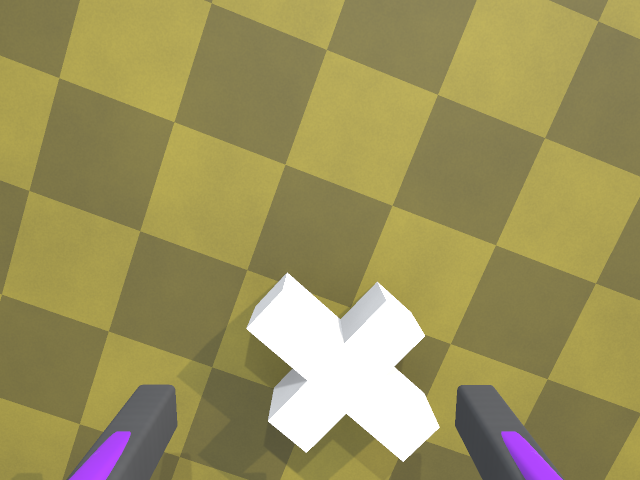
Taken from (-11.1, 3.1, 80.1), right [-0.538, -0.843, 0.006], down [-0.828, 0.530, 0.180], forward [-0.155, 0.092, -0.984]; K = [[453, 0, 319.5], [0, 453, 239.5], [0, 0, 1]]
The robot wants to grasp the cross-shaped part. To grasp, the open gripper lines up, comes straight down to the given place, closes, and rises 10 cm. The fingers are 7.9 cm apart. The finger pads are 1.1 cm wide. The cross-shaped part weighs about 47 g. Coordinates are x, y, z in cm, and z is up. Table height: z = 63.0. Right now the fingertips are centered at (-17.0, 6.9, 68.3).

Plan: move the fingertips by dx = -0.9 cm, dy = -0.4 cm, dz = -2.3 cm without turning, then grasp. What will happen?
The fingers miss it, and close on air.

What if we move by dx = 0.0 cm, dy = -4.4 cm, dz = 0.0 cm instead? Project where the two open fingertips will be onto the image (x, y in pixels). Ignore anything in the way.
(308, 326) and (595, 326)

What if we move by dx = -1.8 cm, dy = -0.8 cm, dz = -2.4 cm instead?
(247, 398) and (479, 398)
